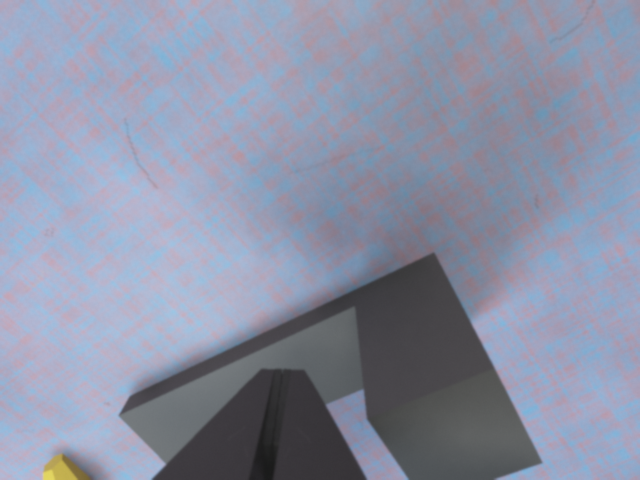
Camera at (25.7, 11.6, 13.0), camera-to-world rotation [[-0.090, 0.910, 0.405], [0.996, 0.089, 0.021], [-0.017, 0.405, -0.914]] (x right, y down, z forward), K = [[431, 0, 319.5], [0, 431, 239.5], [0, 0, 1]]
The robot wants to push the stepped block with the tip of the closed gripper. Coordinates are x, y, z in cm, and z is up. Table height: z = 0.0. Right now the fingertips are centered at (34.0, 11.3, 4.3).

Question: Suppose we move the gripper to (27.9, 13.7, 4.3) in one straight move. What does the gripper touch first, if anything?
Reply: Nothing
